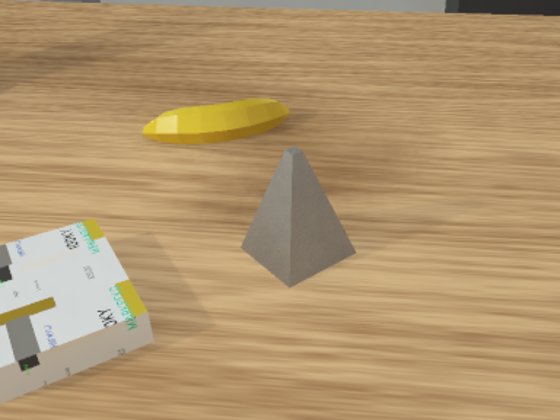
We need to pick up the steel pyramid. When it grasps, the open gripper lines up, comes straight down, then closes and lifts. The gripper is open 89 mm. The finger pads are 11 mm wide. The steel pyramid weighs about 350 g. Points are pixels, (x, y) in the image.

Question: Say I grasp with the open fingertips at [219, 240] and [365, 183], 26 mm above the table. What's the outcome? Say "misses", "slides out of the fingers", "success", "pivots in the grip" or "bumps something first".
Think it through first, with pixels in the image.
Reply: Way in: clear.
The fingers overlap it by 33 mm from their tips.
Width at the pads: 27 mm
Once gripped, the pads press on it about 20° from head-on.
Weight: about 350 g
Center of mass: [296, 223], 2 mm horizontally from the middle of where it's gripped
The pads can hold that.
Answer: success
